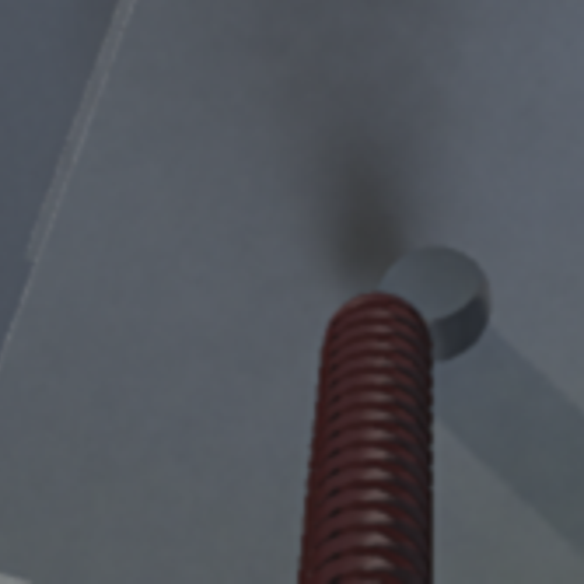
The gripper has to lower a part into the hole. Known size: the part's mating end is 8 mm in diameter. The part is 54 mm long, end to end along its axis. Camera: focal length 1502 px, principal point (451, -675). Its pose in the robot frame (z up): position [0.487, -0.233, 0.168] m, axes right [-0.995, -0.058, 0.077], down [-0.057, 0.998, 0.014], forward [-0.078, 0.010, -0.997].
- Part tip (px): (377, 343)
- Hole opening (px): (433, 304)
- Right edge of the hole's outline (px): (491, 297)
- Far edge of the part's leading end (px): (381, 396)
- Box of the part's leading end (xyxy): [323, 289, 431, 396]
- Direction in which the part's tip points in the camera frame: [-0.01, -0.01, 1.00]
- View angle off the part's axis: 34.9 degrees
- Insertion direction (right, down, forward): [-0.08, -0.01, 1.00]
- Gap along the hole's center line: 5.3 mm
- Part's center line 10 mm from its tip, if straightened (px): (381, 450)
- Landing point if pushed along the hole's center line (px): (375, 293)

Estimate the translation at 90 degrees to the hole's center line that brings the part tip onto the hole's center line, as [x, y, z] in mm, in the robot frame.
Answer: [-4.4, 0.8, 0.0]

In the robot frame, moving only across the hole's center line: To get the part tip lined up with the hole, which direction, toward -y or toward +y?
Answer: +y

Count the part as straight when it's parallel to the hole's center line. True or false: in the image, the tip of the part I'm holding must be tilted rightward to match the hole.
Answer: False

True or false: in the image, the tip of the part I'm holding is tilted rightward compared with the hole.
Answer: True

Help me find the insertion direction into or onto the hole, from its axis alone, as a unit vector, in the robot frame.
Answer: [0.00, 0.00, -1.00]

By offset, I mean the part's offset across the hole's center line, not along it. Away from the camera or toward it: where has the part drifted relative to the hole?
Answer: Toward it

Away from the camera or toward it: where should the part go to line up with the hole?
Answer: Away from it

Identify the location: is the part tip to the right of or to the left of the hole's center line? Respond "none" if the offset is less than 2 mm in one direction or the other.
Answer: Left

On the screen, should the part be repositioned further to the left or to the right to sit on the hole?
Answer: It should be repositioned further to the right.
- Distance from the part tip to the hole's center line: 4.5 mm
